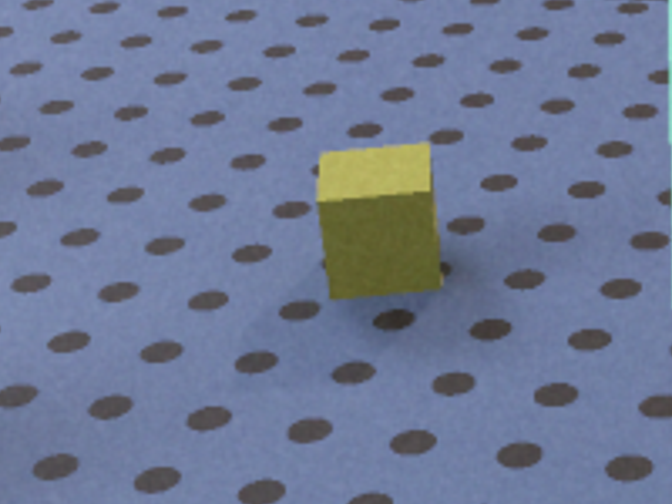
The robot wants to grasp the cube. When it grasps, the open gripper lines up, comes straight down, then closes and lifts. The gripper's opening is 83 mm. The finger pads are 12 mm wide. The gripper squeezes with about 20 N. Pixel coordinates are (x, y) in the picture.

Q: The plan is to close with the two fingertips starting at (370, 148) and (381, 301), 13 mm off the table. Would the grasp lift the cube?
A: Yes.
